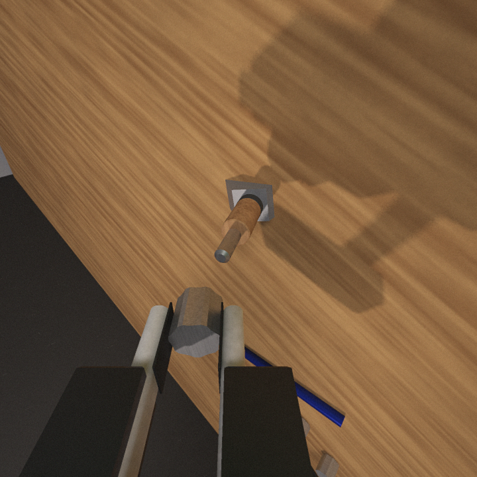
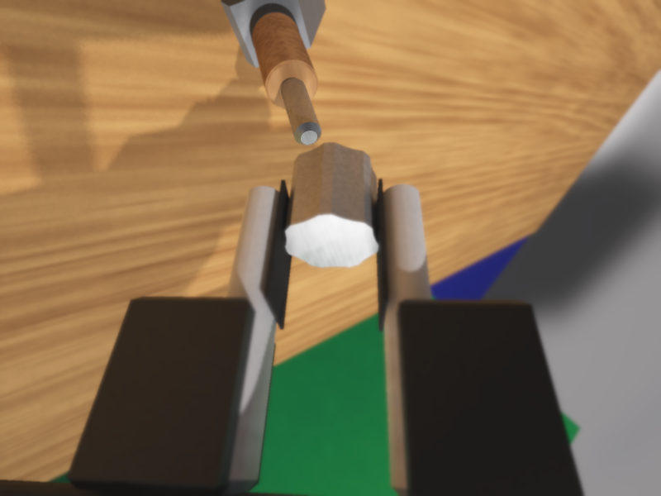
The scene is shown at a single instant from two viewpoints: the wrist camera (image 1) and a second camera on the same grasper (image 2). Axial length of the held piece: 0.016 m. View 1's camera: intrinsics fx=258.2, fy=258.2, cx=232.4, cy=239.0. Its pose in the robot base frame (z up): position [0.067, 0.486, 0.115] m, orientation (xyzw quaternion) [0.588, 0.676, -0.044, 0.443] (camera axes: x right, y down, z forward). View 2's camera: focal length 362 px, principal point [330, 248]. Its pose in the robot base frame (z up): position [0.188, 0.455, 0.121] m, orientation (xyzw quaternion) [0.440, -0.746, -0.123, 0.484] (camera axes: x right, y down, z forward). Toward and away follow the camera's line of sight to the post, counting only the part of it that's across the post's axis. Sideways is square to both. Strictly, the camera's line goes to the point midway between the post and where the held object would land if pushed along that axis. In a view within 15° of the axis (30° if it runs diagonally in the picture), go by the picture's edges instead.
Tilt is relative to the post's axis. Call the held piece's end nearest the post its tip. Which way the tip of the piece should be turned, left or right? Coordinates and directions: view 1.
It should be turned to the right.
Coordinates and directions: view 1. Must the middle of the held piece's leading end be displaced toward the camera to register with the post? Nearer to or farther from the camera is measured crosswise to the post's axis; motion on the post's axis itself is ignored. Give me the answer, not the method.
Yes
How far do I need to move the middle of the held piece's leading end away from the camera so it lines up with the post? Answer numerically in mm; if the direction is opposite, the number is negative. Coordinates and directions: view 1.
-7
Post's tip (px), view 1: [221, 258]
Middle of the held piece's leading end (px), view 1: [200, 302]
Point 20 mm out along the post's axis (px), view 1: [202, 291]
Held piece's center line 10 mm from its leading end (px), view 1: [197, 324]
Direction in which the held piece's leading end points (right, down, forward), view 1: [0.00, -0.54, 0.84]
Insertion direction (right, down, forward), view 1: [0.29, -0.51, 0.81]
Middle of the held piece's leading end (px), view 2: [334, 174]
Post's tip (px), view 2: [309, 137]
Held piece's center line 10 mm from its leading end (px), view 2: [332, 214]
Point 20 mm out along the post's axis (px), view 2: [329, 199]
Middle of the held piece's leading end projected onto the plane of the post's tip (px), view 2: [312, 113]
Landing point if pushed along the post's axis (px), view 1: [217, 269]
